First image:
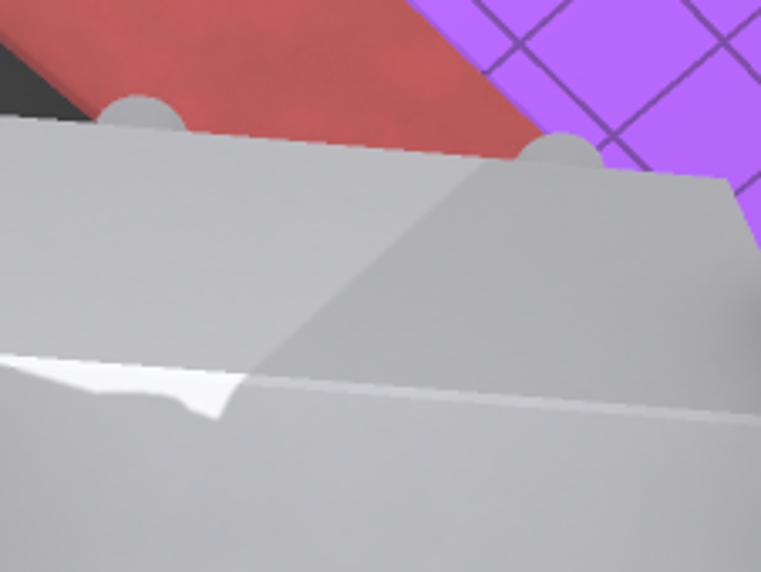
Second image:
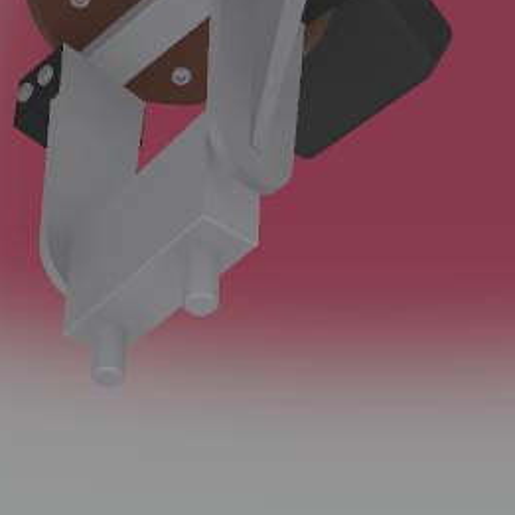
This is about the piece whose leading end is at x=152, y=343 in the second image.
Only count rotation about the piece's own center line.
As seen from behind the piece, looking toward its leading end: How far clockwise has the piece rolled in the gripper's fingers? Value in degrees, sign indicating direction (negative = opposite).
+6.4
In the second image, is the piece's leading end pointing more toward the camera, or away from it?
toward
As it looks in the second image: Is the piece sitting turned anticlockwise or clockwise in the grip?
anticlockwise
